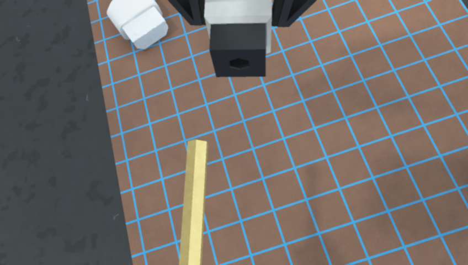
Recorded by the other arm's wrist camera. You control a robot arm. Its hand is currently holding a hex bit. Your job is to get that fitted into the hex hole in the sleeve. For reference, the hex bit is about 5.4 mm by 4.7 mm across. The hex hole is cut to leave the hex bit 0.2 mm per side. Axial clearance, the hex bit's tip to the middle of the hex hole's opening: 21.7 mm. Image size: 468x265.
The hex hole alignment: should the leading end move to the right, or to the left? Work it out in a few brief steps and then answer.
Leading end at (198, 141), hex hole at (239, 64)
Gap along the axis ≈ 21.7 mm
Pushed straight in, it lands at (202, 63)
Its miss has a component of 36.5 px to the left
Scale that way ≈ 3.77 px/mm
Offset = 36.5 / 3.77 = 9.7 mm
Answer: right

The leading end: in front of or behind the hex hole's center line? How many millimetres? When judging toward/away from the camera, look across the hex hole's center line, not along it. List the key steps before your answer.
Leading end at (198, 141), hex hole at (239, 64)
Gap along the axis ≈ 21.7 mm
Pushed straight in, it lands at (202, 63)
Its miss has a component of 1.5 px away from the viewer
Scale that way ≈ 1.83 px/mm
Offset = 1.5 / 1.83 = 0.8 mm
Answer: 0.8 mm behind

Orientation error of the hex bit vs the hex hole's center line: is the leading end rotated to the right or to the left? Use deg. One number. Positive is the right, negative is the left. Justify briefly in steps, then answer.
Leading end at (198, 141)
20 mm back along its center line: (193, 224)
If it were straight, that would be at (193, 224)
The difference has a component of 0.4 px to the left
At about 4.33 px/mm, that's 0.4 / 4.33 = 0.1 mm
Its rear end leans asin(0.1 / 20) = 0° that way
Answer: 0

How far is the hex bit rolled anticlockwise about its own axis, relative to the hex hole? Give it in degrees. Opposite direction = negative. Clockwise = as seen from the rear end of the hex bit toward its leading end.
0
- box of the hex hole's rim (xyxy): [229, 59, 248, 69]
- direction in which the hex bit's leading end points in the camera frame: [0.03, -0.95, 0.32]
